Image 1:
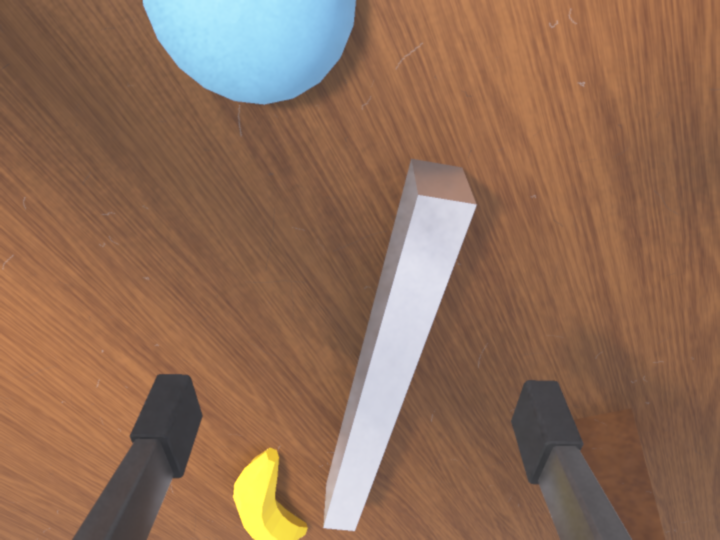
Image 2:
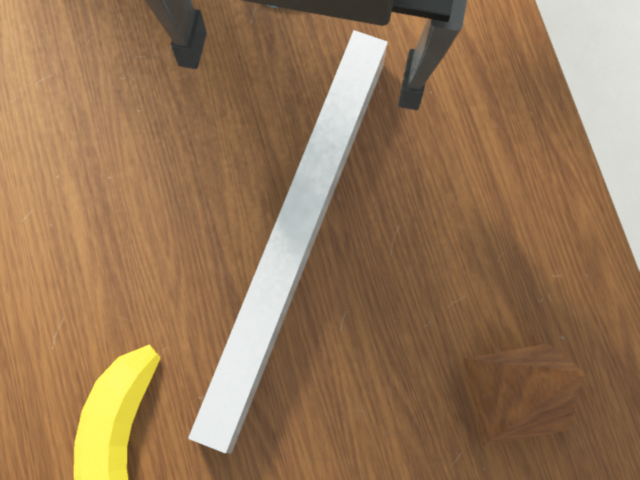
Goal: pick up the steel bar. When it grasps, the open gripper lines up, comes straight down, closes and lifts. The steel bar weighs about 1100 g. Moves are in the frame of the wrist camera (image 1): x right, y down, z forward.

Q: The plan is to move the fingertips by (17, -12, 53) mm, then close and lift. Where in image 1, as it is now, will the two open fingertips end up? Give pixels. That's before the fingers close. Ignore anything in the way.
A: (278, 337) and (515, 341)

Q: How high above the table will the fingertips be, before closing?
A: 25 mm

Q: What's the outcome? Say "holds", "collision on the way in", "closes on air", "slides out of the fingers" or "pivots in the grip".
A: pivots in the grip

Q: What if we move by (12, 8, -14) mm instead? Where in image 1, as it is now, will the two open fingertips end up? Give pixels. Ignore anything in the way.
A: (222, 437) and (574, 443)

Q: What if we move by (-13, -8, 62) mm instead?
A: (217, 341) and (443, 345)
